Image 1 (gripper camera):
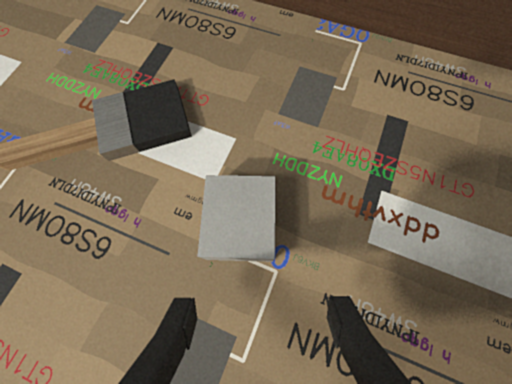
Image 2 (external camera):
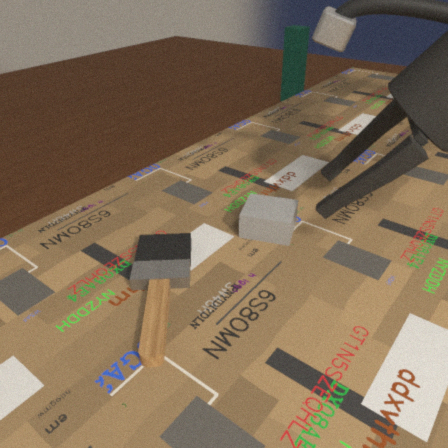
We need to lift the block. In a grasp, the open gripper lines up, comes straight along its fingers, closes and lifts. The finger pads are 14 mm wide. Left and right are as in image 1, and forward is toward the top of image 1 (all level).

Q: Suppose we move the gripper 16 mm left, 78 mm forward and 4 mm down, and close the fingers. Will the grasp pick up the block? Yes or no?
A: No

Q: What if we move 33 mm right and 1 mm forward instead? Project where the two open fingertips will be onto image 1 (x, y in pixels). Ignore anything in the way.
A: [261, 305] and [393, 304]

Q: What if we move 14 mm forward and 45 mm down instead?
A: [213, 279] and [309, 278]
